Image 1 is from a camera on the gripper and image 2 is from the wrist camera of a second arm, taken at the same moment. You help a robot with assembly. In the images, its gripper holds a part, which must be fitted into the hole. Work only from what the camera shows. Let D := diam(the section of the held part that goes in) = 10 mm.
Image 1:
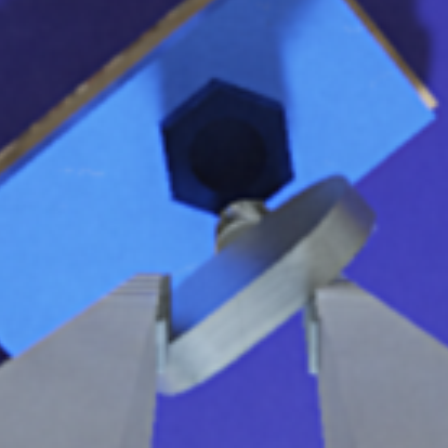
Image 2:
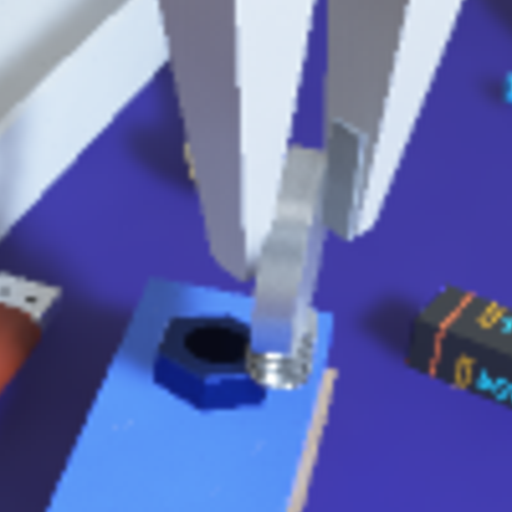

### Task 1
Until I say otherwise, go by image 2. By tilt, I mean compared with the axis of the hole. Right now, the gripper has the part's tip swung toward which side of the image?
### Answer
Right
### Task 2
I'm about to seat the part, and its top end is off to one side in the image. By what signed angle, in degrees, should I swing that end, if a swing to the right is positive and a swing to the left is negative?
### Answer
2°
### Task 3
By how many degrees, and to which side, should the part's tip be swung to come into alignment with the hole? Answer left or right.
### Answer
2 degrees, left
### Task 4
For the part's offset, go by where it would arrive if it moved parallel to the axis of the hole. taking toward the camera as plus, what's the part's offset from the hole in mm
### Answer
+5.6 mm
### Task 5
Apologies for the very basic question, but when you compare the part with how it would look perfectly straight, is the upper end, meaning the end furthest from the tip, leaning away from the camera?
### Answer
No
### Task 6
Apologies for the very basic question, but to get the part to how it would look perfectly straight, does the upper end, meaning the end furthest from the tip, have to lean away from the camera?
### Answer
Yes
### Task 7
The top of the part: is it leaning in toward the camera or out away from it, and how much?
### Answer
In toward the camera, 3 degrees
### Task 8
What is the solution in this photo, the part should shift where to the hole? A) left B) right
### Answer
A
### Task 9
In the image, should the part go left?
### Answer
Yes
